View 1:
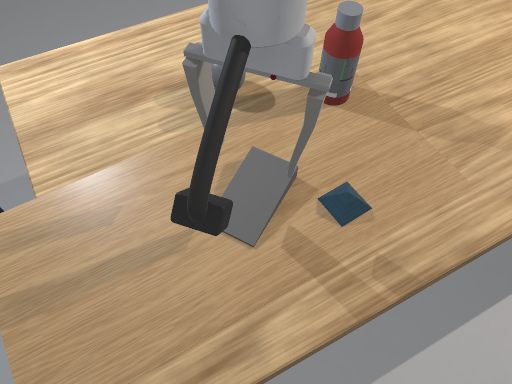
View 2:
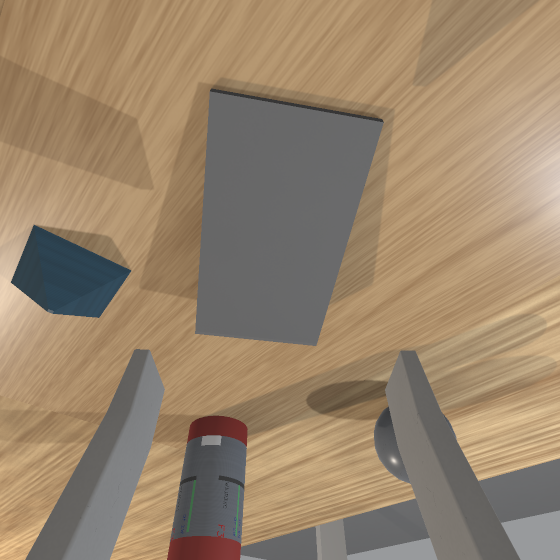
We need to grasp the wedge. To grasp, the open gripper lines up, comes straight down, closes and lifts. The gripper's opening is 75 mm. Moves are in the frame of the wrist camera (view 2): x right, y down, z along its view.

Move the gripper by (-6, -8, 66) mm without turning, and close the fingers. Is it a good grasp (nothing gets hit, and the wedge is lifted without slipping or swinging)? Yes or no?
Yes

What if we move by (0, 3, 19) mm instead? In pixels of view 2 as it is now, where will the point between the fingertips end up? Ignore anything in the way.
(275, 368)

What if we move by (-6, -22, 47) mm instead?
(262, 297)
